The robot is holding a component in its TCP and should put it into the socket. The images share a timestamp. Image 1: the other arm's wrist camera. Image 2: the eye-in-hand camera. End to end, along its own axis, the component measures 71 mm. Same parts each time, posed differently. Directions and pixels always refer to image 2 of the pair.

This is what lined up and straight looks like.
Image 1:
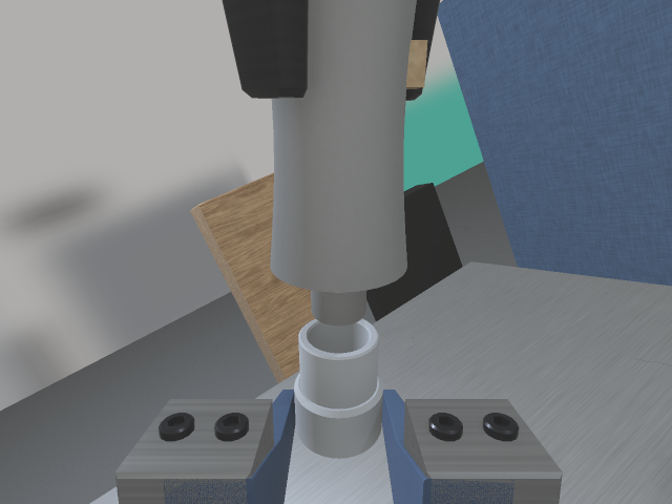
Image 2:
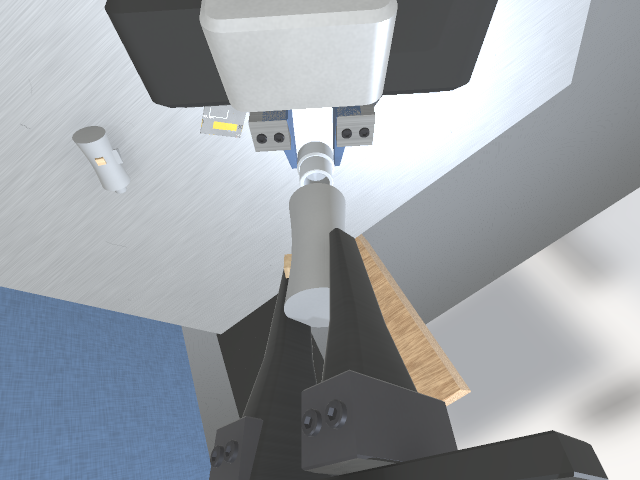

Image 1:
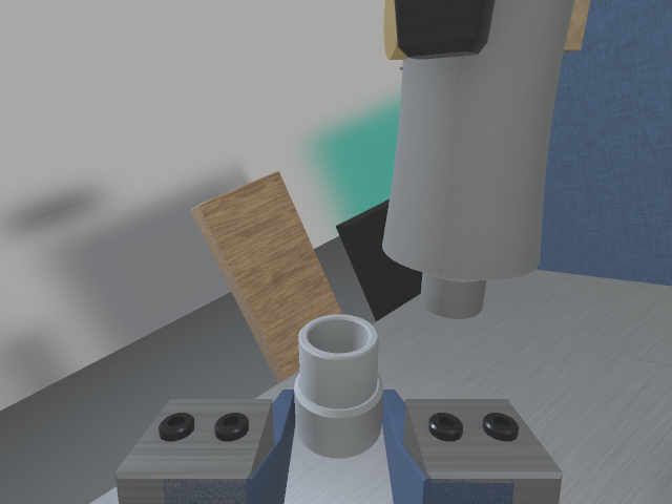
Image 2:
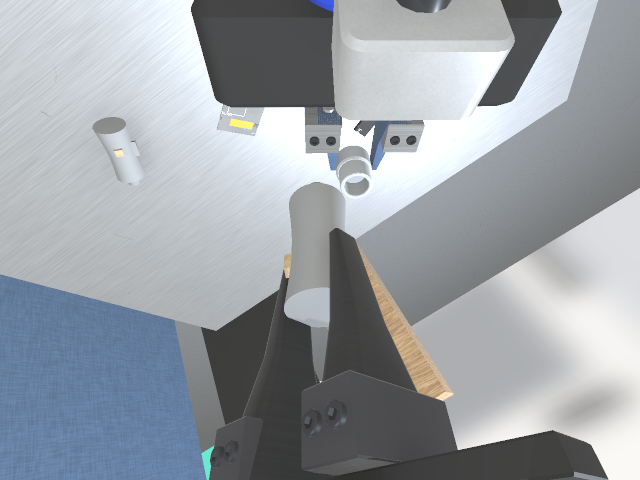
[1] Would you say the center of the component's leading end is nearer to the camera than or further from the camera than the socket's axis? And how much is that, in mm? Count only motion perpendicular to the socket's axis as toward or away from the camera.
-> 9 mm nearer
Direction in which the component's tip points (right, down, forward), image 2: [-0.03, -0.73, 0.68]
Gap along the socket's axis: 11 mm
